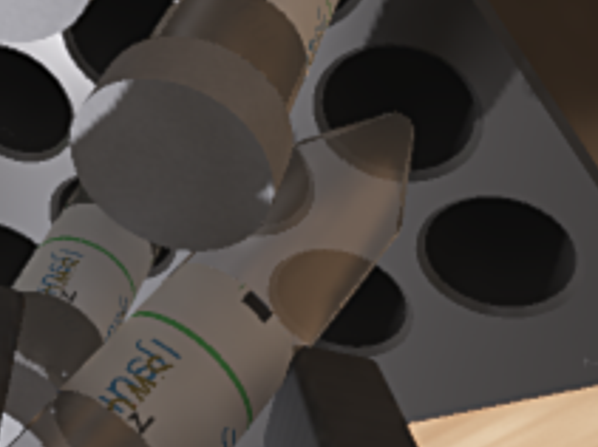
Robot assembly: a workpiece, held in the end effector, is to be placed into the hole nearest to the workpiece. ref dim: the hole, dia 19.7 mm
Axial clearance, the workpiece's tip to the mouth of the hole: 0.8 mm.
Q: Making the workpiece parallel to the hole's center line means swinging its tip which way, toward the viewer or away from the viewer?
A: away
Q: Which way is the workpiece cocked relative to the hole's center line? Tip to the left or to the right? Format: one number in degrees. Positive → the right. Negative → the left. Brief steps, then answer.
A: Tip at x=399, y=125
50 mm back along its center line: x=162, y=401
If it were straight, that would be at x=315, y=438
The difference has a component of 162.1 px to the left
At about 10.56 px/mm, that's 162.1 / 10.56 = 15.4 mm
Its rear end leans asin(15.4 / 50) = 18° that way, so its tip points to the right
Answer: 18
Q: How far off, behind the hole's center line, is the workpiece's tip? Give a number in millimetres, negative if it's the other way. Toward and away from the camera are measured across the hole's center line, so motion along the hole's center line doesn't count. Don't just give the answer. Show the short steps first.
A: Tip at x=399, y=125, hole at x=395, y=115
Gap along the axis ≈ 0.8 mm
Pushed straight in, it lands at x=400, y=121
Its miss has a component of 5.2 px away from the viewer
Scale that way ≈ 6.23 px/mm
Offset = 5.2 / 6.23 = 0.8 mm
Answer: 0.8
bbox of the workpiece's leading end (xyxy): [385, 112, 414, 138]
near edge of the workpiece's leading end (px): x=402, y=114
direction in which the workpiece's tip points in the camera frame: [0.62, -0.51, 0.59]
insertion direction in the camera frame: [0.34, -0.52, 0.78]
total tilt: 19 degrees
